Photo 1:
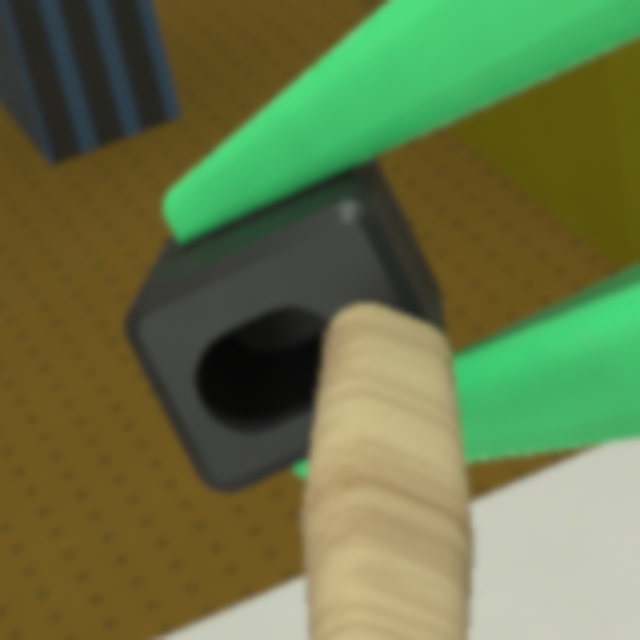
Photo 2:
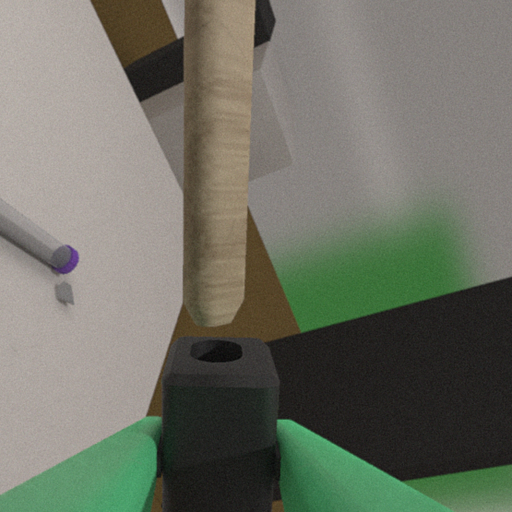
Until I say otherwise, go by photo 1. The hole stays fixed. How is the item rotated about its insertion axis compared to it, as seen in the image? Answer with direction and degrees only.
clockwise 48 degrees
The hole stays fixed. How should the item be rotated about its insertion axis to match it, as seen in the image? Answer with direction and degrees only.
counterclockwise 48 degrees
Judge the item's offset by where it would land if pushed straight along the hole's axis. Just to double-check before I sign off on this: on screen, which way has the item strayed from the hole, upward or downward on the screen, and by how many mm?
Upward, 4.6 mm
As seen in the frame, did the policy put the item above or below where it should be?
Above
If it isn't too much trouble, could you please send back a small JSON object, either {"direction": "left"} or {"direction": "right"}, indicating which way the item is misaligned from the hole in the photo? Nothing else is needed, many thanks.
{"direction": "right"}
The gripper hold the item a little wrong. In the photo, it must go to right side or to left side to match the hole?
Left side
